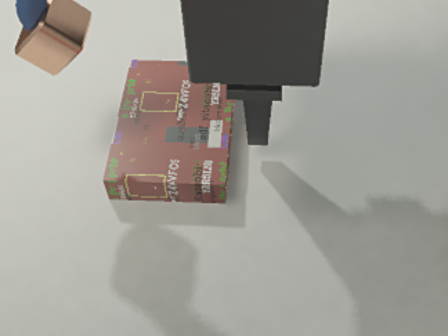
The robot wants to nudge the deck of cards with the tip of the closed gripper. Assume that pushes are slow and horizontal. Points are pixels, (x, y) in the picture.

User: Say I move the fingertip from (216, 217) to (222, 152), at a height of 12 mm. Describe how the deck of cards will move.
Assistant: It slides, and turns counterclockwise by about 15° (seen from above).
